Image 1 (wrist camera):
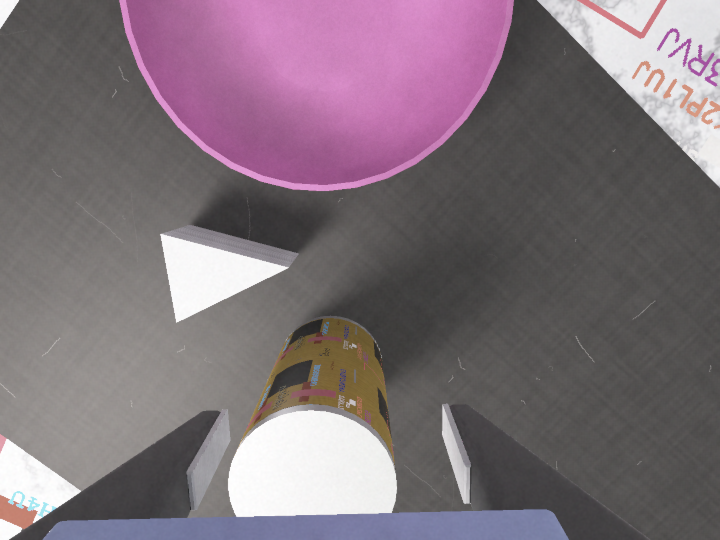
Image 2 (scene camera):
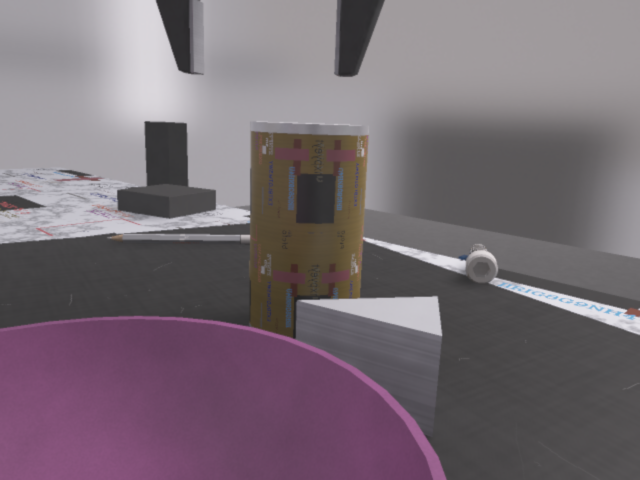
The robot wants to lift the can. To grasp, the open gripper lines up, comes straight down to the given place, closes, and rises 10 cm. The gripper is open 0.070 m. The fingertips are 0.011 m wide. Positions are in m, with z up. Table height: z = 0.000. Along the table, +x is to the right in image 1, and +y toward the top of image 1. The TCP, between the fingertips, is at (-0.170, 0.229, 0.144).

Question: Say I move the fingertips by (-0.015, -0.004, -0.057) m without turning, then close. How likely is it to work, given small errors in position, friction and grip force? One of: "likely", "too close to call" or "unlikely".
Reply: unlikely

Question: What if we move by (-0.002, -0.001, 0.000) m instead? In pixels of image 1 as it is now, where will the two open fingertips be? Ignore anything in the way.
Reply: (223, 427) and (435, 421)

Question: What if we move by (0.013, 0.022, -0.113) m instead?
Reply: (305, 282) and (432, 279)

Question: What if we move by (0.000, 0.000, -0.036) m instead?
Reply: (253, 378) and (427, 374)

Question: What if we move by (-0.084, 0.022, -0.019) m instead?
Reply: (5, 341) and (200, 336)

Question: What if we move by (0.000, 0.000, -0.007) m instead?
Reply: (234, 414) and (438, 408)

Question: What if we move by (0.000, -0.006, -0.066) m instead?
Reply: (267, 363) and (417, 359)

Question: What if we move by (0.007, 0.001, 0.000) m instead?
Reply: (249, 422) and (462, 416)

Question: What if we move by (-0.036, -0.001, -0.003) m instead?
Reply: (125, 421) and (333, 416)
